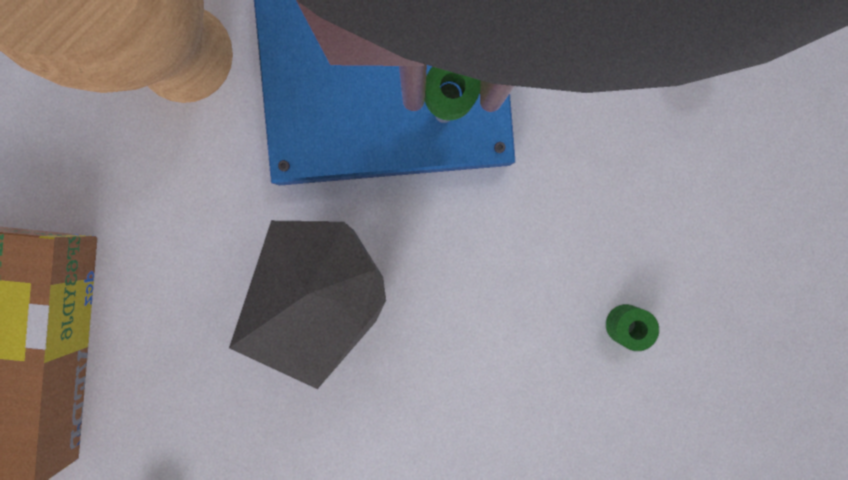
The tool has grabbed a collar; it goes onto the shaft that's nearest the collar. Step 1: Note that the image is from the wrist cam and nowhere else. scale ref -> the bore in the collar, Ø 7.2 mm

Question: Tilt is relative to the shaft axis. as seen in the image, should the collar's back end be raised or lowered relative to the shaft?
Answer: it should be raised.
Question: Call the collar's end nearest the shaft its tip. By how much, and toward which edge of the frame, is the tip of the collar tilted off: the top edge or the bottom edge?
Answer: 3° toward the top edge
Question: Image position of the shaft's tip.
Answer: (448, 94)
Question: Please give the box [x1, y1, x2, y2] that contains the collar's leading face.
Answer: [423, 67, 475, 120]
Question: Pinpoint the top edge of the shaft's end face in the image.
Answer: (449, 83)
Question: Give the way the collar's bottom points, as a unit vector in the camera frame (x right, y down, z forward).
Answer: [-0.03, -0.07, 1.00]
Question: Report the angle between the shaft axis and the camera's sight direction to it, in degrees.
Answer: 15 deg
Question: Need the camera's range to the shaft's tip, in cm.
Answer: 15.8 cm
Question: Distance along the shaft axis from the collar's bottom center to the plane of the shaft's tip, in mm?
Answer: Unclear from nearly end-on: probably 0 to 4 mm. A side view would help.
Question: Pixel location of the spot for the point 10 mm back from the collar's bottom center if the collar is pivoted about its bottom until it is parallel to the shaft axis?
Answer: (451, 85)
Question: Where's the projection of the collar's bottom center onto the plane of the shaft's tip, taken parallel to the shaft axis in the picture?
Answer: (449, 94)
